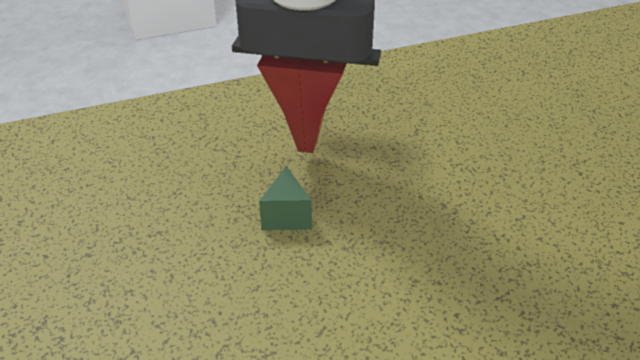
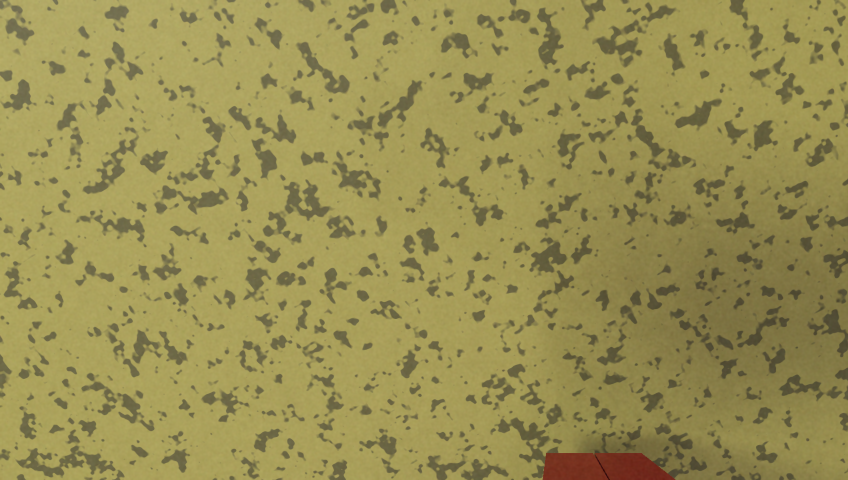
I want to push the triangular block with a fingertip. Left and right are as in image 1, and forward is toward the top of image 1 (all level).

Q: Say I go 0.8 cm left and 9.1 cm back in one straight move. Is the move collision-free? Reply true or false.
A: false
